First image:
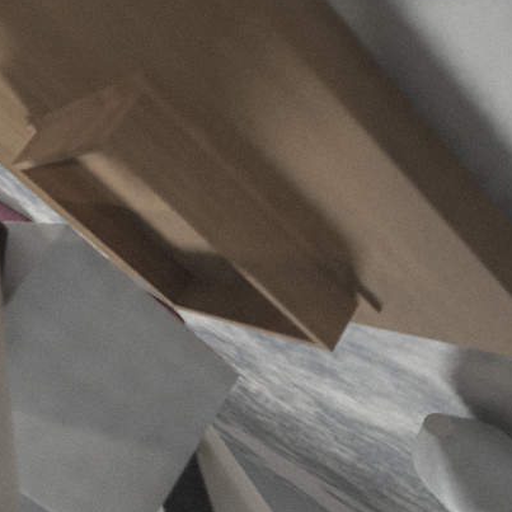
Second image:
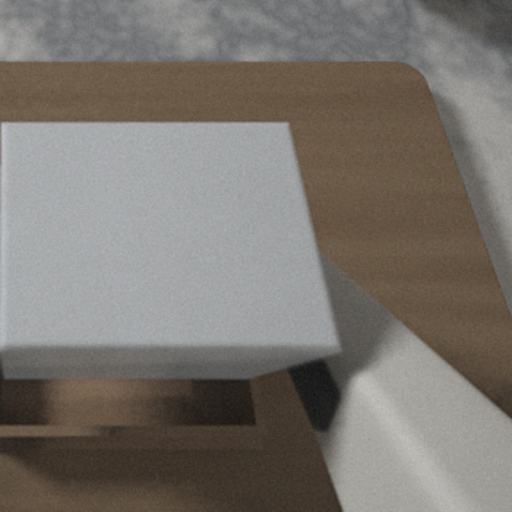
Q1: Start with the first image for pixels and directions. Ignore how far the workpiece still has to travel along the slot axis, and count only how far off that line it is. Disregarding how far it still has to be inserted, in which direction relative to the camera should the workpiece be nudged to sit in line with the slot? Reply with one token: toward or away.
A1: toward

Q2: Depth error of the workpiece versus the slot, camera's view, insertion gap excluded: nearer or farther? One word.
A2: farther

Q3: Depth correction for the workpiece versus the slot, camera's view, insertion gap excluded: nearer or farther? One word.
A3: nearer

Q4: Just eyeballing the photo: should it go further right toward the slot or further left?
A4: It should go further right.

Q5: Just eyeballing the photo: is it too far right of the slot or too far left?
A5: It's too far left.

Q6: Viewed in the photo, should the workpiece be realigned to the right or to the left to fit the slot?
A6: Right
